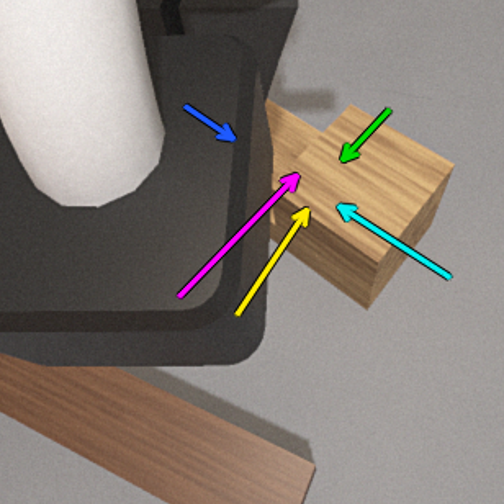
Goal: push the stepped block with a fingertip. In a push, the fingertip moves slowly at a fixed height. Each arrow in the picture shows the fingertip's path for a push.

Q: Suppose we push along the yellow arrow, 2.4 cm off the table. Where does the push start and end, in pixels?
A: From [237, 313] to [306, 210]

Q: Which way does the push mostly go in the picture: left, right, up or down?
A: up

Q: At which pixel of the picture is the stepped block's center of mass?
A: [324, 191]

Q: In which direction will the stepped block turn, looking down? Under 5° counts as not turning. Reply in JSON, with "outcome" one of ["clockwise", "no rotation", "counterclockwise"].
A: {"outcome": "no rotation"}
